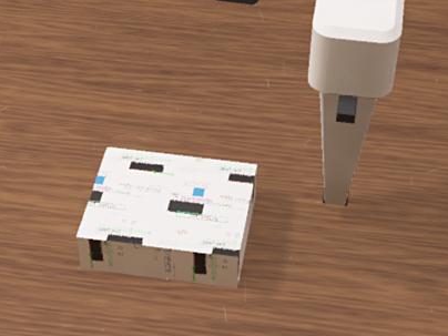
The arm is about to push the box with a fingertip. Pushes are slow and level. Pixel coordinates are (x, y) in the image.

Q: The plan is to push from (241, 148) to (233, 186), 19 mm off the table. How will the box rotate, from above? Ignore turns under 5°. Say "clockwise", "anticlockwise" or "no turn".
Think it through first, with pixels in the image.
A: In the image, it goes mostly down.
The center of mass is at (170, 215). Projected to the push's height, it's at (170, 208).
The push's line passes right of the center of mass.
Pushing down, right of the center of mass, turns it clockwise.
Answer: clockwise
